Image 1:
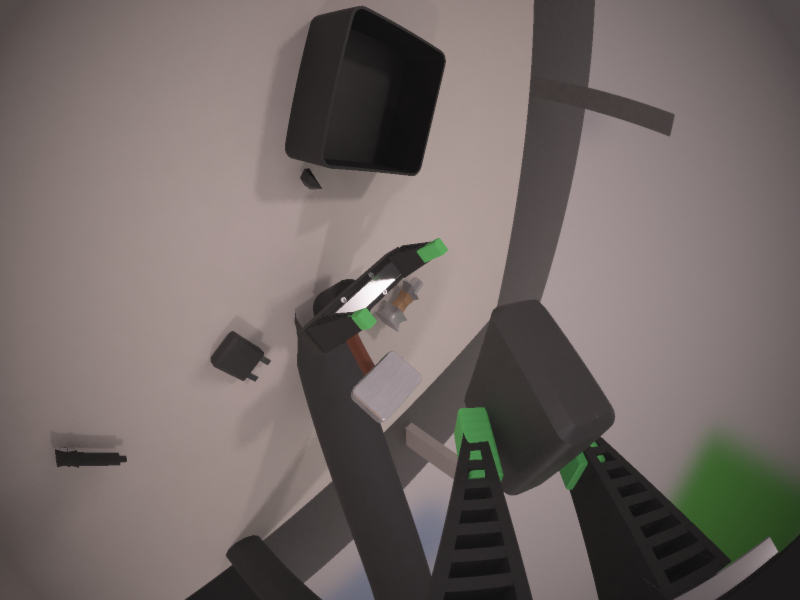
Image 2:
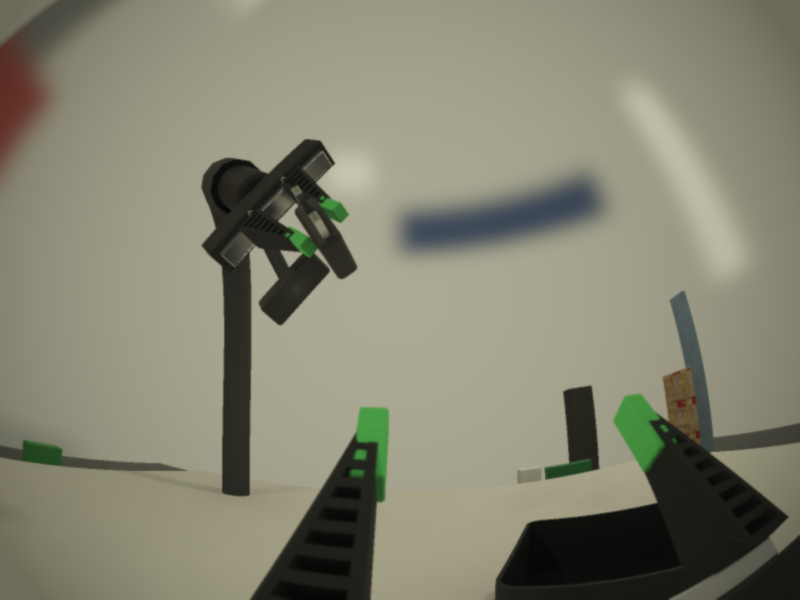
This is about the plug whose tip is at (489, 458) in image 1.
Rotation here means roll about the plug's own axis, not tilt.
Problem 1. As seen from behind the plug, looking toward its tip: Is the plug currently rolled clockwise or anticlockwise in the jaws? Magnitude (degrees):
16° anticlockwise

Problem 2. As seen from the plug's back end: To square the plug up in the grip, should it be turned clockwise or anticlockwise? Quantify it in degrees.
16° clockwise

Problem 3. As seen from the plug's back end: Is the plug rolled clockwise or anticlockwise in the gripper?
Anticlockwise
